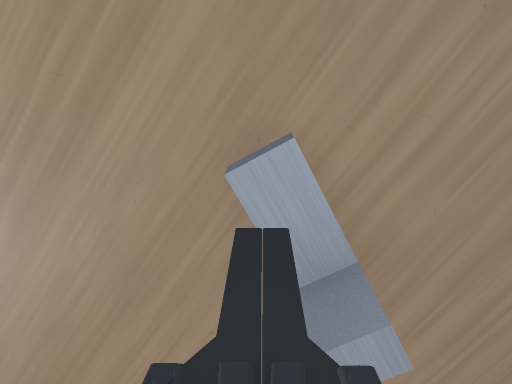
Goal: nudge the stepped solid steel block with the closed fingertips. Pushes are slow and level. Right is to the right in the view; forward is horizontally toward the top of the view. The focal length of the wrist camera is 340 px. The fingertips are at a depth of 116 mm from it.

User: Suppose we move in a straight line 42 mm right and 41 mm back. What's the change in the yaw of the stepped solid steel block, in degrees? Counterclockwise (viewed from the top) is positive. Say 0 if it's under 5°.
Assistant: 0

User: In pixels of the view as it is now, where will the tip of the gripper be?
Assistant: [373, 344]

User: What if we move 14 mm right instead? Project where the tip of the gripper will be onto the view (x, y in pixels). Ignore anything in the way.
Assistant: [303, 244]
